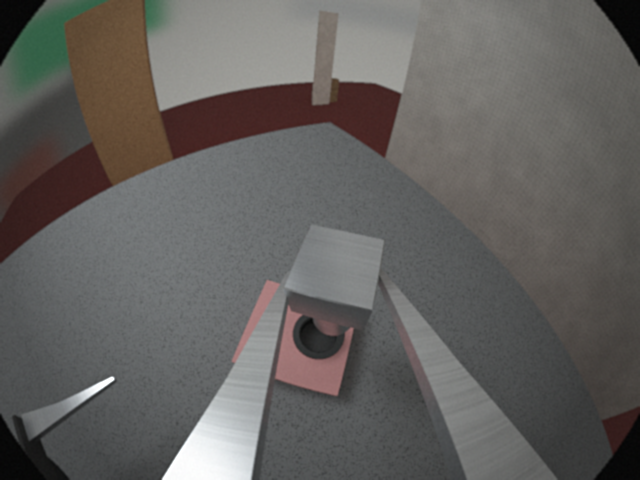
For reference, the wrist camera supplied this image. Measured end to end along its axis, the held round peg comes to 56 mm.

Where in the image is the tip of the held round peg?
(333, 316)

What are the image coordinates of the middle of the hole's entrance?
(318, 333)

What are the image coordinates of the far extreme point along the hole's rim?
(324, 317)

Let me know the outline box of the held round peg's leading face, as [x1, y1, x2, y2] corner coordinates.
[313, 297, 354, 335]

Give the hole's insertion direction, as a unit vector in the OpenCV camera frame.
[-0.08, 0.64, 0.76]

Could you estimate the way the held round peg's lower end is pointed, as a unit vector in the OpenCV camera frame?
[0.02, 0.63, 0.77]

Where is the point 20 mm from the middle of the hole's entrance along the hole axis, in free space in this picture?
(321, 325)

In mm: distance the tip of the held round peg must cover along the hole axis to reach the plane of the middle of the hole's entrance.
Unclear at this size: probably 42 to 60 mm. A closer look would help.

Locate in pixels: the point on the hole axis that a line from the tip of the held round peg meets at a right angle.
(324, 311)

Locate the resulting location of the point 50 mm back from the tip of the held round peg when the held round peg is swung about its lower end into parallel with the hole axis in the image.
(350, 269)

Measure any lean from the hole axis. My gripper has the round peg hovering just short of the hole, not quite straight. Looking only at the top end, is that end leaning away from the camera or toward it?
Toward the camera.

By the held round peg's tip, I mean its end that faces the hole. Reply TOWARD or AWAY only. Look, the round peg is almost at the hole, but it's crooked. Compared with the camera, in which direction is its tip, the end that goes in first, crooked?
AWAY

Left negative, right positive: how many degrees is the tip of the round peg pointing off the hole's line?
5.3°

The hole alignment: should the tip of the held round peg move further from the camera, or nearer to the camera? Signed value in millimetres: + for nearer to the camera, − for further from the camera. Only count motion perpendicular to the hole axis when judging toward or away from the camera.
-1

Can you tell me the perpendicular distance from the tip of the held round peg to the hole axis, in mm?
6 mm

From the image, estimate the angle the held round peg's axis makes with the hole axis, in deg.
5.8°
